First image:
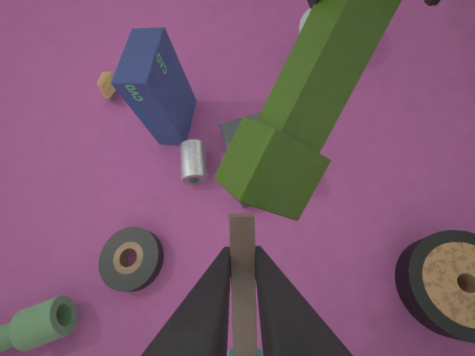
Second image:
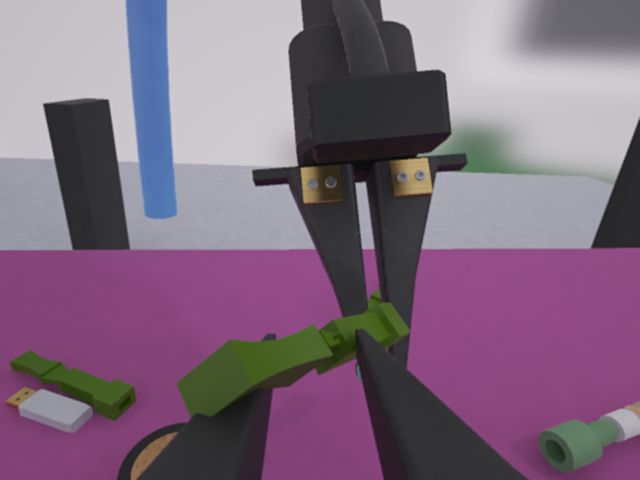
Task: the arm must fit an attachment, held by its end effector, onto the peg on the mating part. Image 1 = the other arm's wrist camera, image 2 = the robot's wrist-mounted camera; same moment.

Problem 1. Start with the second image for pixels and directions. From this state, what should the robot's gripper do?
Tilt the attachment's tail end 28° to the right and 3° toward the top of the picture, pivoting on its leading end. Turn it 28° clockwise, as seen from its tail end. Shift the attachment 6 mm to the right and 27 mm toward the bottom of the picture. Then guide it straight on.
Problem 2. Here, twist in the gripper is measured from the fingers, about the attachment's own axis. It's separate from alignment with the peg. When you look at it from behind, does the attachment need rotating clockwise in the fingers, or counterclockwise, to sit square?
clockwise
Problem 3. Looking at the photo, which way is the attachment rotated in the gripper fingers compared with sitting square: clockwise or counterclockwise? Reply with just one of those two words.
counterclockwise
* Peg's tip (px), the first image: (241, 214)
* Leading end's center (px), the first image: (255, 199)
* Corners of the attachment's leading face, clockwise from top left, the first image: (212, 177), (267, 197), (299, 222), (238, 202)
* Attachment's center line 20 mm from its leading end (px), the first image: (298, 116)
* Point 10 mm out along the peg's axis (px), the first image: (240, 184)
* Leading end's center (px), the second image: (382, 329)
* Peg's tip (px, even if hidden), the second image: (393, 399)
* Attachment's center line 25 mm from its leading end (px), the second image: (358, 337)
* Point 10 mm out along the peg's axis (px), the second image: (398, 405)
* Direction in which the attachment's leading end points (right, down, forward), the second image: [0.45, 0.11, 0.89]
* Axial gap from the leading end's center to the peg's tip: 12 mm
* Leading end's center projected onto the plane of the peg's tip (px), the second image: (377, 327)
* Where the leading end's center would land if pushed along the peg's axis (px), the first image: (256, 251)
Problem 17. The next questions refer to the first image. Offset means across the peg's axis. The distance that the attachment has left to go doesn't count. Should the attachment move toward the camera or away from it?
away
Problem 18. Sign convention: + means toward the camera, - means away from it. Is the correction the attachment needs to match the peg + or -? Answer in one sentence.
The correction is -.
